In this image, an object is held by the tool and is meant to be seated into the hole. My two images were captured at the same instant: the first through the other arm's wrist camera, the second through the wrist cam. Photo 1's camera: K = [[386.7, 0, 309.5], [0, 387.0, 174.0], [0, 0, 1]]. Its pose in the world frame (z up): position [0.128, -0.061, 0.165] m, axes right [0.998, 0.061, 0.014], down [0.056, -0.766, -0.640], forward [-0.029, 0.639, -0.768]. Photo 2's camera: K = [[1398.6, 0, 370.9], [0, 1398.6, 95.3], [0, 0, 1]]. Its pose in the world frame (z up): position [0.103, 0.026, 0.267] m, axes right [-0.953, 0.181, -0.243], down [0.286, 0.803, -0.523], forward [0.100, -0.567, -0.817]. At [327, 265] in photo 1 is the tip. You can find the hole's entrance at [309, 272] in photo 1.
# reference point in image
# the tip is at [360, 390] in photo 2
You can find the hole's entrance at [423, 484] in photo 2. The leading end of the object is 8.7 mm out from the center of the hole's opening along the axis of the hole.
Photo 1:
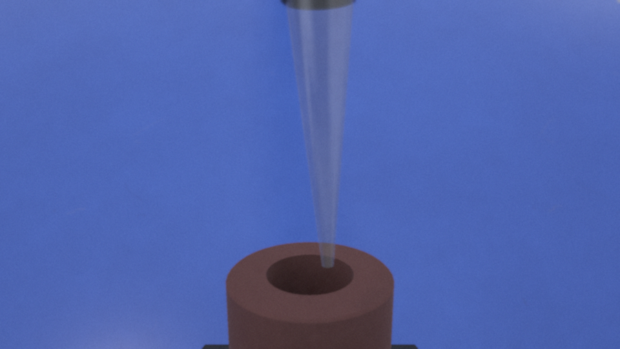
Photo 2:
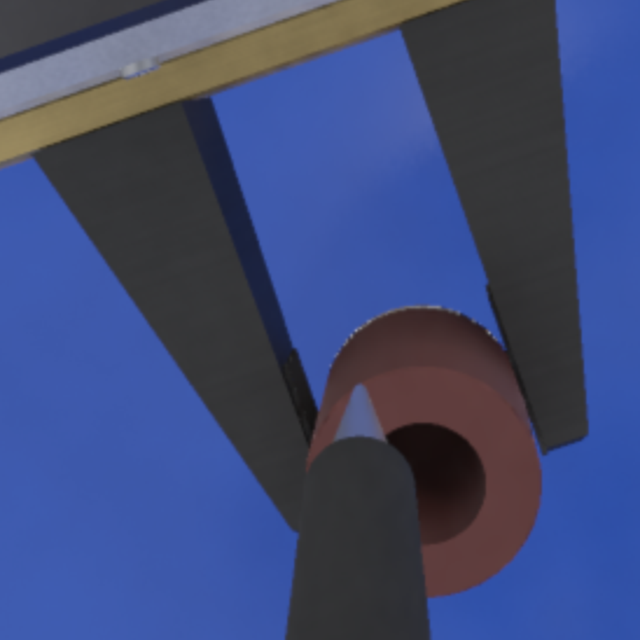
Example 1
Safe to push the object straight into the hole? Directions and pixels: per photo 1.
Not yet. Tilt the object's tail end 2° right, pivoting on its tip. Move the object 15 mm away from the camera. Then slide it straight in.

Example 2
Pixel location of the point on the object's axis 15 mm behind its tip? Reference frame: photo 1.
[324, 150]

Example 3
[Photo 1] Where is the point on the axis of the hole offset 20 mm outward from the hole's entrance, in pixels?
[309, 158]

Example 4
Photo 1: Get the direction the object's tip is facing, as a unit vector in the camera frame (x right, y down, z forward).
[0.04, 0.98, 0.20]

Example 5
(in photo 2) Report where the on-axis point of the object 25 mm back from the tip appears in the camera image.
[359, 462]

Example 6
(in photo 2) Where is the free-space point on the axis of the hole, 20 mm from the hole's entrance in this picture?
[424, 548]

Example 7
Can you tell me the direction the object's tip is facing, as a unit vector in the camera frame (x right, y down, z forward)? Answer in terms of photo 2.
[-0.01, -0.06, 1.00]

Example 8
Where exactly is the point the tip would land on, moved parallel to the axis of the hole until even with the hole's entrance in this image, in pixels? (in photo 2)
[363, 370]

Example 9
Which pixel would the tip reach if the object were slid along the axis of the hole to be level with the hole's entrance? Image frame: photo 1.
[327, 325]

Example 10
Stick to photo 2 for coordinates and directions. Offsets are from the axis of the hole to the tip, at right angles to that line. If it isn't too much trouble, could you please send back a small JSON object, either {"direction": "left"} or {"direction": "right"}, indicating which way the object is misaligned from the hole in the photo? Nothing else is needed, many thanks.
{"direction": "left"}

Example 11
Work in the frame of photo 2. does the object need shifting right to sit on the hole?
yes
